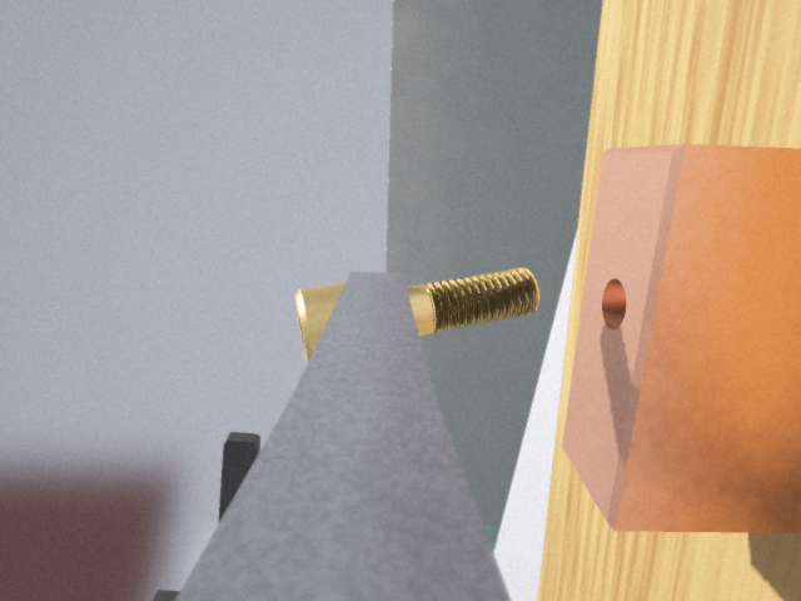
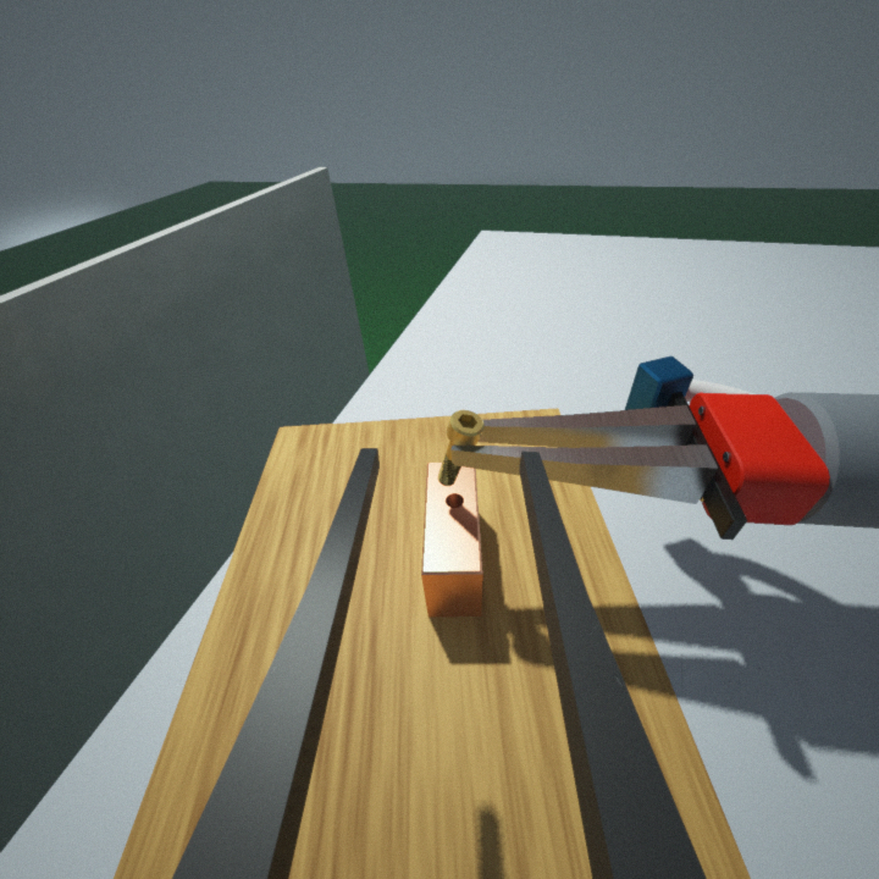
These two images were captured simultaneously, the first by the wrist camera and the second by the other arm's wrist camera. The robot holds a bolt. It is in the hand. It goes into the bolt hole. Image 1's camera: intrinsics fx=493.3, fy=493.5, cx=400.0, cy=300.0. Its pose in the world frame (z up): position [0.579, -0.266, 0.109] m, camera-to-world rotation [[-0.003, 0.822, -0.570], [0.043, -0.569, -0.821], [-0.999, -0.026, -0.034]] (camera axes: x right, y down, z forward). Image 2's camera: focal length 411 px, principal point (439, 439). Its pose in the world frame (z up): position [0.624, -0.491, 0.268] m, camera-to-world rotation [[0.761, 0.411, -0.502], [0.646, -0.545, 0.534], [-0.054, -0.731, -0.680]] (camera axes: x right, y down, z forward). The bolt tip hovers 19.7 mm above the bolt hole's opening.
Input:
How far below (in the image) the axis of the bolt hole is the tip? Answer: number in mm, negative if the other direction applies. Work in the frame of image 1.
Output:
-3
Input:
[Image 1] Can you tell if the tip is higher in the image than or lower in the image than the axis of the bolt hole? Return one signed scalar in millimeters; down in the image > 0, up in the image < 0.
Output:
-3
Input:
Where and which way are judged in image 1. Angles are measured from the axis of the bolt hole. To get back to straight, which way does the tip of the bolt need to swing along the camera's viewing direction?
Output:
Toward the camera
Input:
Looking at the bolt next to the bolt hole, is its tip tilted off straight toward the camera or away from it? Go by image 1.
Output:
Its tip is tilted off away from the camera.
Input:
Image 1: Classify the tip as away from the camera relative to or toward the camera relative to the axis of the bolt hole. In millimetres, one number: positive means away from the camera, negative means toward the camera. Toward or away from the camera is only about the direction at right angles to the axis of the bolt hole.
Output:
4
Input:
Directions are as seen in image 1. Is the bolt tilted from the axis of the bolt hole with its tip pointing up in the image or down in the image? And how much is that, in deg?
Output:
Up, 11°
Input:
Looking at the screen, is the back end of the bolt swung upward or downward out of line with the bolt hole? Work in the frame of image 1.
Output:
downward
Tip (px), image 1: (527, 290)
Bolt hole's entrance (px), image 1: (613, 304)
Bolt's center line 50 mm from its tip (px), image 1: (326, 327)
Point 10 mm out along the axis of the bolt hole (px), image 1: (572, 303)
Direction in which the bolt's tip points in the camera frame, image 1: [0.96, -0.17, 0.23]
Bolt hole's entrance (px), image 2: (454, 500)
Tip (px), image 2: (446, 479)
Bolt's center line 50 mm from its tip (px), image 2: (465, 428)
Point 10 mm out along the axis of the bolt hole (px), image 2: (454, 490)
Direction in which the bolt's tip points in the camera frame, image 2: [-0.19, 0.62, 0.76]
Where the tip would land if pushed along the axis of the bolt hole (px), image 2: (447, 498)
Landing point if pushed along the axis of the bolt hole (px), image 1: (606, 292)
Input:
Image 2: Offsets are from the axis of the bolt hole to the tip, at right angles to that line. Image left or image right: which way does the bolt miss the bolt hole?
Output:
Image left
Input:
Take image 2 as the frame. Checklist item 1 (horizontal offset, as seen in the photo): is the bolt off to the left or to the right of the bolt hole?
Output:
Left
